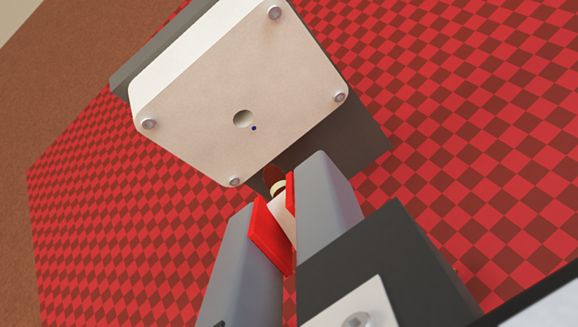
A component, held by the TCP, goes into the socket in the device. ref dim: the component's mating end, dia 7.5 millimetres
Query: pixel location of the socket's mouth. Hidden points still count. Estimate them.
[243, 118]

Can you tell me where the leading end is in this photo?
[268, 167]

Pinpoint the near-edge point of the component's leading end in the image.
[267, 164]

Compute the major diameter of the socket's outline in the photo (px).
22 px

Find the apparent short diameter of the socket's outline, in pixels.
17 px

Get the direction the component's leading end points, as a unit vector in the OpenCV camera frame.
[-0.41, -0.66, 0.63]

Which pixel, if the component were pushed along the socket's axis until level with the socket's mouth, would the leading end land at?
[243, 117]

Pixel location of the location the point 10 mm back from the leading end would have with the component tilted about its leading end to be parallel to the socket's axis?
[278, 187]

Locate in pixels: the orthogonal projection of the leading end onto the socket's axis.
[268, 168]

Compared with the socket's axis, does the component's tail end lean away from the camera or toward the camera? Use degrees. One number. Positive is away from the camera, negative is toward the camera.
2

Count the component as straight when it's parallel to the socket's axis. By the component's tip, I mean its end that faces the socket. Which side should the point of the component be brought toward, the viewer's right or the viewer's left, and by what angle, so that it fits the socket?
The viewer's right, 3°

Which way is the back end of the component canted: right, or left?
It's canted right.

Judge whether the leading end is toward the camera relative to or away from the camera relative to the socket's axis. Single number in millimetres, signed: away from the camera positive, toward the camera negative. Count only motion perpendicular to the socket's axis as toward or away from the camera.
-0.4

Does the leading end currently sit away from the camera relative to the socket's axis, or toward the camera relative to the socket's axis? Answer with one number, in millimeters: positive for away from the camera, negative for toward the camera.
-0.4
